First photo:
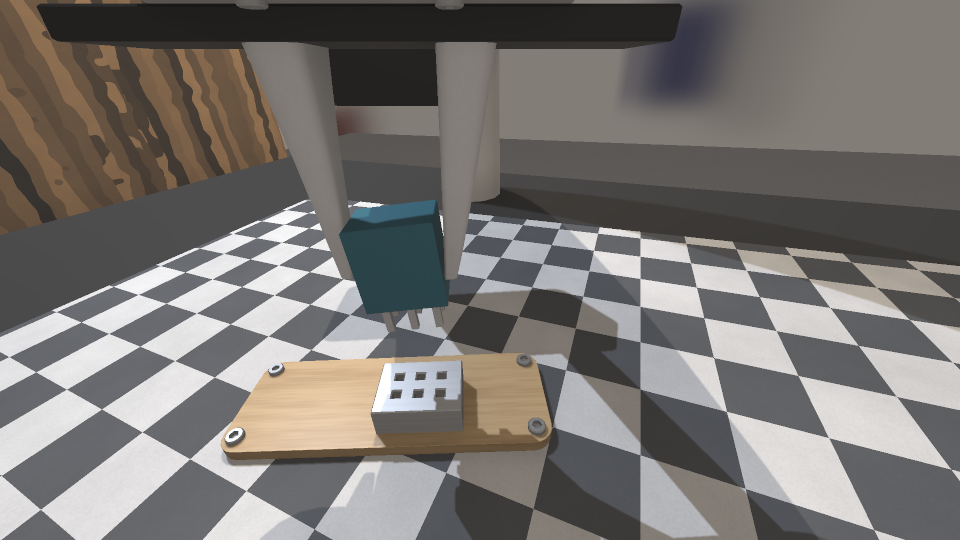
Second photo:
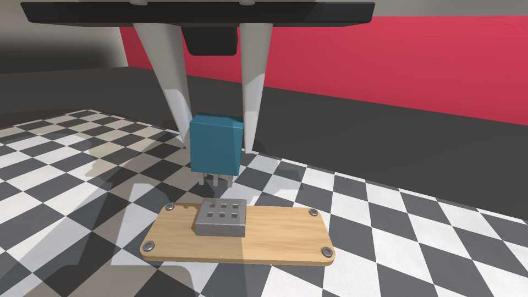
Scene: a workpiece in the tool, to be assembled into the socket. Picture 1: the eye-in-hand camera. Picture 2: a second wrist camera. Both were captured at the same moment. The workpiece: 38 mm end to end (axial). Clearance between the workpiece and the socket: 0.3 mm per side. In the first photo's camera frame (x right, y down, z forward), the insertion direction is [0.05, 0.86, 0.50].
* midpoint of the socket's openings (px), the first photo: [419, 384]
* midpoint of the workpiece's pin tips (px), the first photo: [417, 318]
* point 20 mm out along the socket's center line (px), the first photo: [412, 343]
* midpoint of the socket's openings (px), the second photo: [222, 210]
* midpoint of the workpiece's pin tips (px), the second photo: [217, 180]
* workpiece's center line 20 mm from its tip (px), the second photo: [218, 150]
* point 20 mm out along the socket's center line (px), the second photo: [222, 186]
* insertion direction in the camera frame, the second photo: [-0.05, 0.88, 0.47]
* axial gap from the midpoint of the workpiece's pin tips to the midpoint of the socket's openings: 27.6 mm
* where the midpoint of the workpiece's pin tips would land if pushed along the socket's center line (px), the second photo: [218, 214]
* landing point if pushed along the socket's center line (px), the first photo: [426, 376]

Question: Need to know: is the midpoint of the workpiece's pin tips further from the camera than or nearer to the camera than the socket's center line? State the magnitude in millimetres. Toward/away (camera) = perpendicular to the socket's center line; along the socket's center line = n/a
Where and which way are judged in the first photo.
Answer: further, 3.0 mm

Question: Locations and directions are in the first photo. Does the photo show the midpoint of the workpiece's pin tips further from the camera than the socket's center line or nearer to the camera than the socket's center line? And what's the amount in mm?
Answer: further, 3.0 mm

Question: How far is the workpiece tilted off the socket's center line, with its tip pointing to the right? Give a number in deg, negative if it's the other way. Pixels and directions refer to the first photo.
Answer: 4

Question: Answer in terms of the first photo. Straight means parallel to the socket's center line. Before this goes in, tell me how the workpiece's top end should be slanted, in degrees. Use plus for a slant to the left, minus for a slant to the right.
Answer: -4°
